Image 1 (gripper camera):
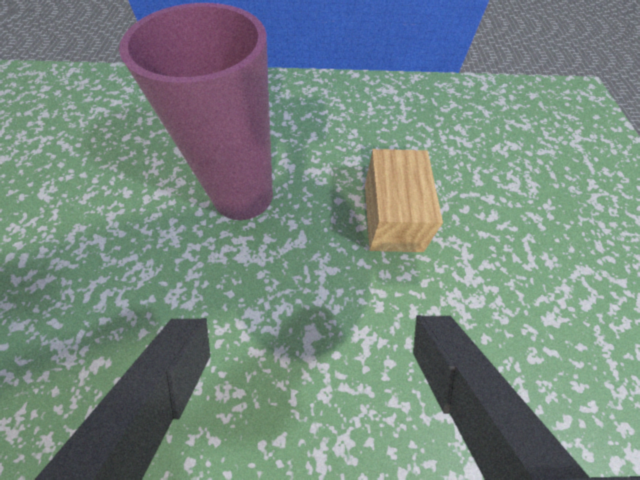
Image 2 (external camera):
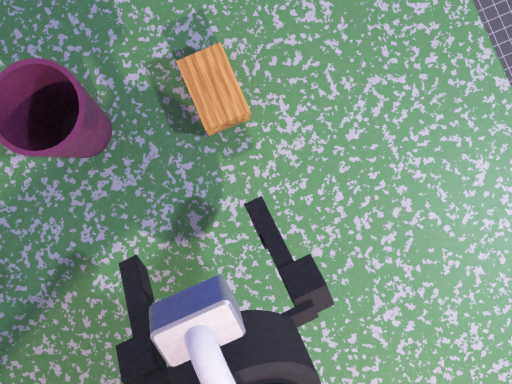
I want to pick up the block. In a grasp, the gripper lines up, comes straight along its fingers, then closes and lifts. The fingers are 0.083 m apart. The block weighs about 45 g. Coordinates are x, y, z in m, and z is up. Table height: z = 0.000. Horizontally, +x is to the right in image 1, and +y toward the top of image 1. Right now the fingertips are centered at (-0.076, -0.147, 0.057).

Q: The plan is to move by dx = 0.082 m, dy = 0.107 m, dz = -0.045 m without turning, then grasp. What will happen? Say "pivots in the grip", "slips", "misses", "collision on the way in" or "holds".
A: collision on the way in

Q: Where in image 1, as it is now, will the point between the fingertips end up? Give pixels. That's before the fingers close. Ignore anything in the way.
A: (431, 194)

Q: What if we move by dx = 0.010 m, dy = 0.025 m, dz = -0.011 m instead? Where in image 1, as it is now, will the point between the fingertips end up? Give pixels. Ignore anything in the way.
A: (335, 286)

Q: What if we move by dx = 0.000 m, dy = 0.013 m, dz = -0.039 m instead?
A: (312, 328)

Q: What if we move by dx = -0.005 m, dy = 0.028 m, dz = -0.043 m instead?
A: (304, 303)

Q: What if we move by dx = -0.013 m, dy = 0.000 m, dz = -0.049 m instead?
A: (287, 356)

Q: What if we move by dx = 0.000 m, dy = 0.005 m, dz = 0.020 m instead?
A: (312, 310)

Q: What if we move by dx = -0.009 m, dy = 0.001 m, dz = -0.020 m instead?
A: (292, 343)

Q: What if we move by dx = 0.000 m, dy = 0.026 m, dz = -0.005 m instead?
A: (313, 281)

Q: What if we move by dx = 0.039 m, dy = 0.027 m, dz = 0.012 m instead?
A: (407, 263)
